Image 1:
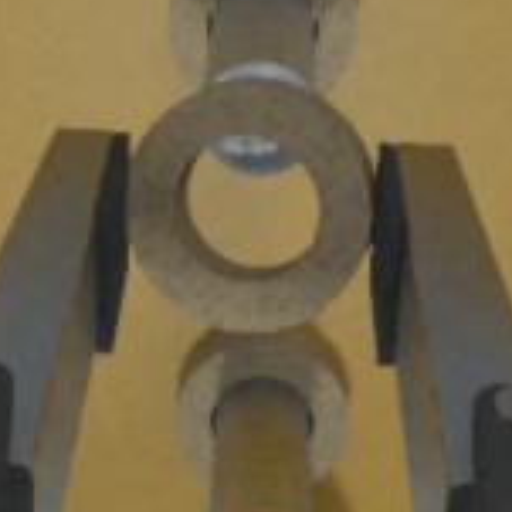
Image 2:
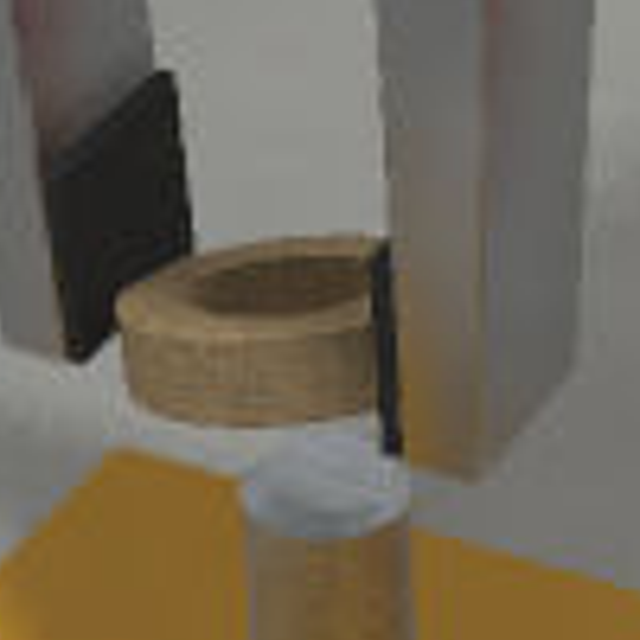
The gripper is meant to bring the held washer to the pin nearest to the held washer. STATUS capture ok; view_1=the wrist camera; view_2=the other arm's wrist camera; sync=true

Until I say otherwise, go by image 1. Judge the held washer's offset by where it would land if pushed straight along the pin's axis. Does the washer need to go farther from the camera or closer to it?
Closer to the camera, by 3 mm.

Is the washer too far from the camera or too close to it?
Too far from the camera, by 3 mm.

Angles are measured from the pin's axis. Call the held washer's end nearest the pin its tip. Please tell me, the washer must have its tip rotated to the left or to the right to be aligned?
To the left.

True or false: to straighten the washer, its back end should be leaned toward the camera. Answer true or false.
false

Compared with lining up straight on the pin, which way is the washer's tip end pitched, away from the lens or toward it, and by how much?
Away from the lens, 11°

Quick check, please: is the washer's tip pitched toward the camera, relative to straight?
No
